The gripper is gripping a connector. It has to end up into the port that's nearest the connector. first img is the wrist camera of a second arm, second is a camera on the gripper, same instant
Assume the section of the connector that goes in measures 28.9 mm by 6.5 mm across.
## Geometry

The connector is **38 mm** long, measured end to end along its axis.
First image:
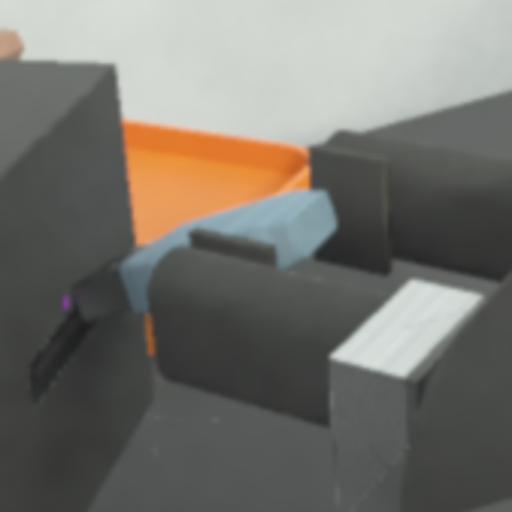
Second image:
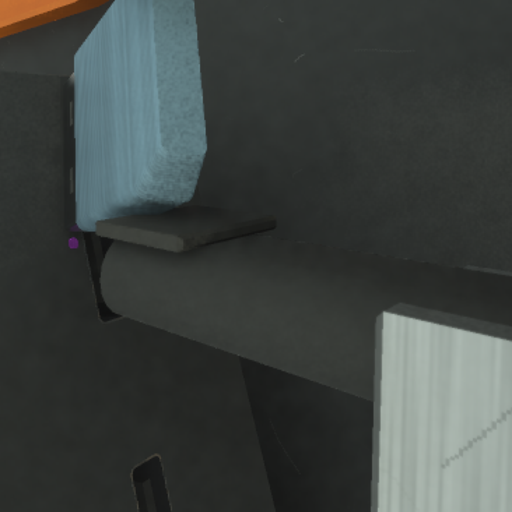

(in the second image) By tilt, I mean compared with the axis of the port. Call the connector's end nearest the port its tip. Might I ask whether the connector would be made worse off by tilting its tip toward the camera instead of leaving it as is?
No

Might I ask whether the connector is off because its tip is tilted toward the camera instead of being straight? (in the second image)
No

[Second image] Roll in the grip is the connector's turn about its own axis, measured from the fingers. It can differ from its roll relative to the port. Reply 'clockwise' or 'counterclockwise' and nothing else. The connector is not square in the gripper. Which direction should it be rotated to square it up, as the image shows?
counterclockwise

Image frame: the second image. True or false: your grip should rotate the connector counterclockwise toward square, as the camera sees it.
True

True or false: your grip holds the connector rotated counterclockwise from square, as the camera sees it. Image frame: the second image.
False

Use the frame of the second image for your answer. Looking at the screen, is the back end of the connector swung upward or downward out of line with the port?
upward

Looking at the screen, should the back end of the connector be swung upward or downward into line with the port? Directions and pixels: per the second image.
downward

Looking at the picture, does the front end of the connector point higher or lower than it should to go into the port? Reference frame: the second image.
lower

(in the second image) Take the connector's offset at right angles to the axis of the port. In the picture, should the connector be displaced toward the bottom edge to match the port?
Yes

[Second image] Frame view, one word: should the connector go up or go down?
down

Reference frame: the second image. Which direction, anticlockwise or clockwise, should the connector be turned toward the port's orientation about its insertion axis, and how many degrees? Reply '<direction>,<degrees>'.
anticlockwise,14

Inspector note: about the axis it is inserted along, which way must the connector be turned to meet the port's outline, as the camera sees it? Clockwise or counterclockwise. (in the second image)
counterclockwise
